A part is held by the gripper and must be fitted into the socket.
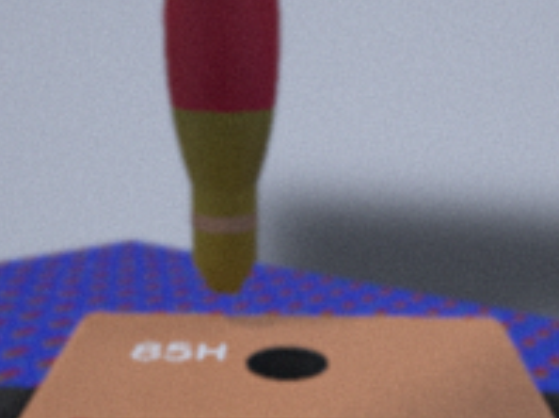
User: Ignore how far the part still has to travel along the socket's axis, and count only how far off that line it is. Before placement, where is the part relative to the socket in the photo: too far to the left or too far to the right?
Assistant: It's too far to the left.

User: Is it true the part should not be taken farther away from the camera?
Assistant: Yes

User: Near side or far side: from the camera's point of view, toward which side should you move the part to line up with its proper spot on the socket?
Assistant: Near side

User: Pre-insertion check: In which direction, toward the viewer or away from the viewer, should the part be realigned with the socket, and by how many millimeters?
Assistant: Toward the viewer, 8.6 mm
